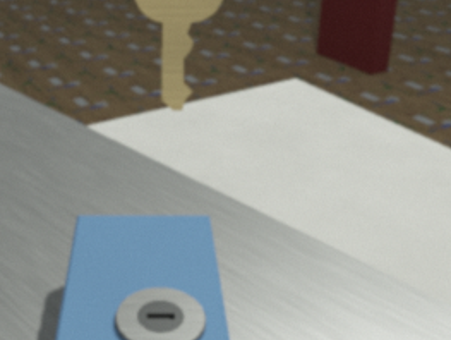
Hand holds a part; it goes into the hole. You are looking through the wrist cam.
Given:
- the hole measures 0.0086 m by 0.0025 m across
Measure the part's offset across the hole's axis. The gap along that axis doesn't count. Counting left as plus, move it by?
4 mm

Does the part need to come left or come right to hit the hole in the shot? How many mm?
Left, 4 mm
